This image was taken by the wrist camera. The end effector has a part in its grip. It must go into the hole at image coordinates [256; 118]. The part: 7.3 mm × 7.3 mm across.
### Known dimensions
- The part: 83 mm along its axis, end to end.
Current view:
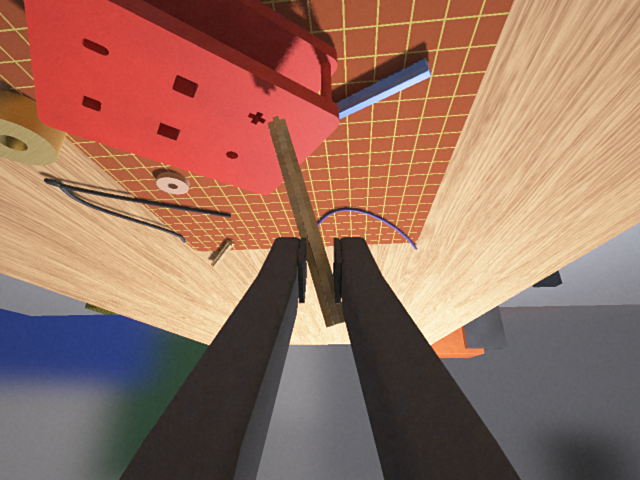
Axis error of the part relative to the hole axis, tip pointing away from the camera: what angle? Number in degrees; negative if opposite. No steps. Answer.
-4
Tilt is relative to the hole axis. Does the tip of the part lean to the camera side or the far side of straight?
It leans to the camera side, by 4°.
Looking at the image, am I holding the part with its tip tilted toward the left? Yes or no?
Yes
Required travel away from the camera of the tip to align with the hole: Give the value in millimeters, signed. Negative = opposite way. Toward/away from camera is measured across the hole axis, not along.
+9.4
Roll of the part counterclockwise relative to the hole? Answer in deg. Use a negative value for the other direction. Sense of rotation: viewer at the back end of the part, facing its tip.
+33
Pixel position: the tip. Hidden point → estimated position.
(276, 121)
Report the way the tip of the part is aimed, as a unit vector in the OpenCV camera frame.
[-0.28, -0.92, 0.28]
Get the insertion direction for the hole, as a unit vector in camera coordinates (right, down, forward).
[0.00, -0.91, 0.41]
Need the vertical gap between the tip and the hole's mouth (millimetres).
9.2 mm
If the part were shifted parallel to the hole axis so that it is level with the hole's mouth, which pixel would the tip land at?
(277, 104)
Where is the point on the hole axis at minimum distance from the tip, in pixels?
(255, 135)
